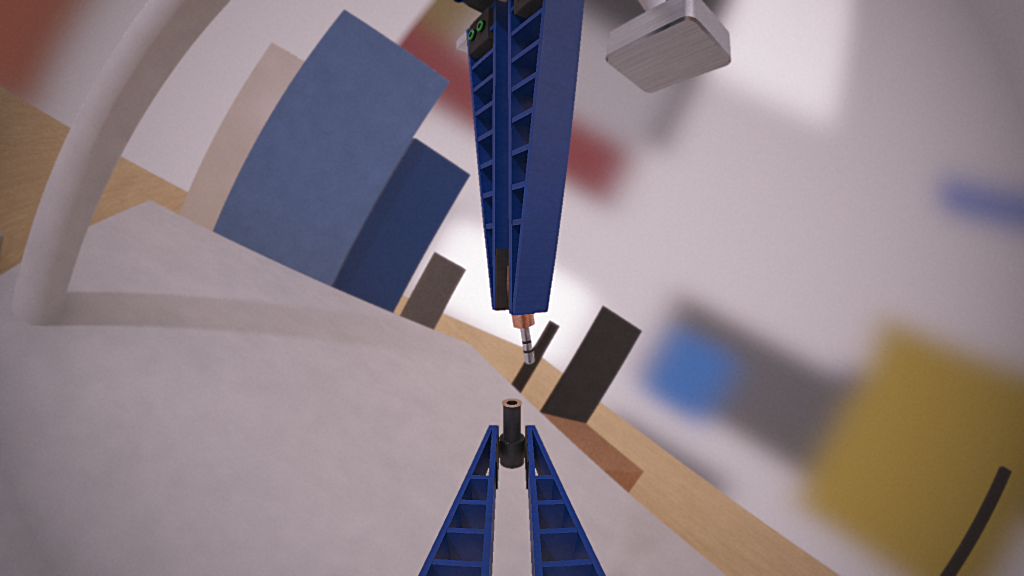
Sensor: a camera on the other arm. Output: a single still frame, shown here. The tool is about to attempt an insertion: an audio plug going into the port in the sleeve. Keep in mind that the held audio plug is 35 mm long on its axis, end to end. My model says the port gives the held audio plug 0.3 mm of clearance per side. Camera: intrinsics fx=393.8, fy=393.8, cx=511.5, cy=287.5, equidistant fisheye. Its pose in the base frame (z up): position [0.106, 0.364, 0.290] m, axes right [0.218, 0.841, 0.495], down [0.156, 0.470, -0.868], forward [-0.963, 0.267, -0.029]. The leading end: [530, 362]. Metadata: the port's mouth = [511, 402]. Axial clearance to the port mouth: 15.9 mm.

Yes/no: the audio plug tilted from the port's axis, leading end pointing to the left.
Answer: no

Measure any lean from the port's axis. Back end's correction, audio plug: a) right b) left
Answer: a

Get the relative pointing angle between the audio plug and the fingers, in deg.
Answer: 11 degrees

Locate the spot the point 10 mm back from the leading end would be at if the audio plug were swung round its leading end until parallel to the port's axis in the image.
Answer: [530, 335]

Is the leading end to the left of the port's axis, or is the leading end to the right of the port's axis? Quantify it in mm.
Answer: right, 6.4 mm

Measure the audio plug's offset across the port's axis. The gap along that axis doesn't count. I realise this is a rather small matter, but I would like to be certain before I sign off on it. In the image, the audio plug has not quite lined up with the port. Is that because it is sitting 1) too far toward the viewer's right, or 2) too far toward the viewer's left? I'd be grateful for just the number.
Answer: 1

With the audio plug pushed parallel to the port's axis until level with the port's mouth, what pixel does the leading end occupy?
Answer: [529, 402]

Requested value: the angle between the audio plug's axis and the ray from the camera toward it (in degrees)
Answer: 69 degrees

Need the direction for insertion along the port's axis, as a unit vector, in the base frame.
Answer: [0.00, 0.51, -0.86]

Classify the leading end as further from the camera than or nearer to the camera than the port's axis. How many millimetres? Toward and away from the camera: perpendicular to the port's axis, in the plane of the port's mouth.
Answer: further, 0.2 mm

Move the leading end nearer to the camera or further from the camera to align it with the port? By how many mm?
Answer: nearer, 0.2 mm

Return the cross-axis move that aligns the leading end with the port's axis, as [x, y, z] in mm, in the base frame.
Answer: [-1.3, -5.4, -3.2]

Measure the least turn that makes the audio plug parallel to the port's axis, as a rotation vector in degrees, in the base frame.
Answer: [-9, 1, 0]

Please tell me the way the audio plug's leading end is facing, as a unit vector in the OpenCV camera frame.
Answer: [0.16, 0.97, 0.18]

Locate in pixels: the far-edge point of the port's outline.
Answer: [512, 400]

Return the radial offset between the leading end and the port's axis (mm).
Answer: 6.4 mm
